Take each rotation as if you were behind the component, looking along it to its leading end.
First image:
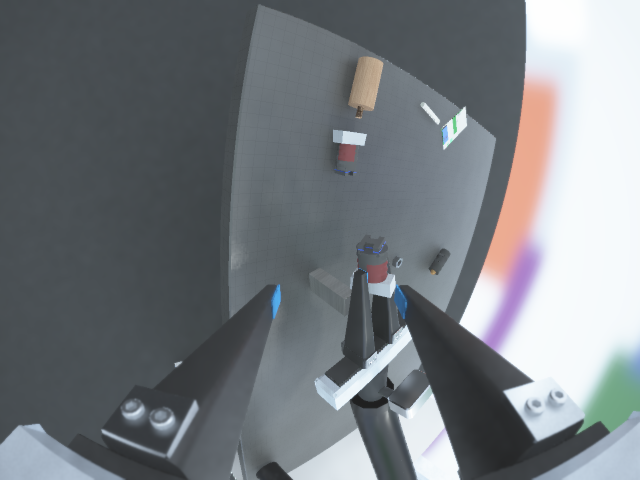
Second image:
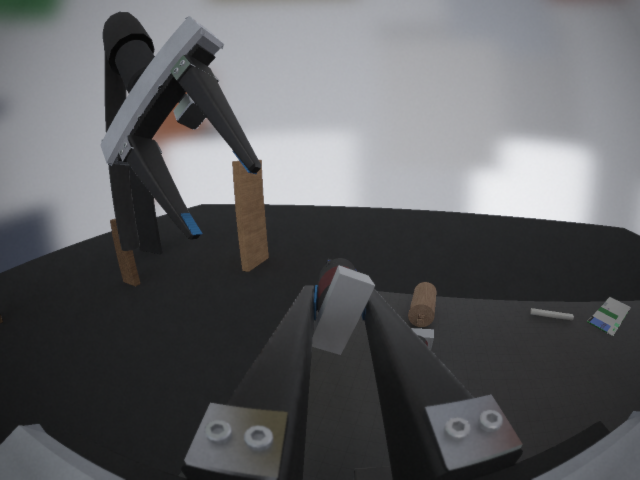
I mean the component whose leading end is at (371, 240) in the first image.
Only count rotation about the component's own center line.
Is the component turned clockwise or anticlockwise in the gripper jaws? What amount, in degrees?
Clockwise, 20°
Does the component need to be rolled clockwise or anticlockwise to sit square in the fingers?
Anticlockwise
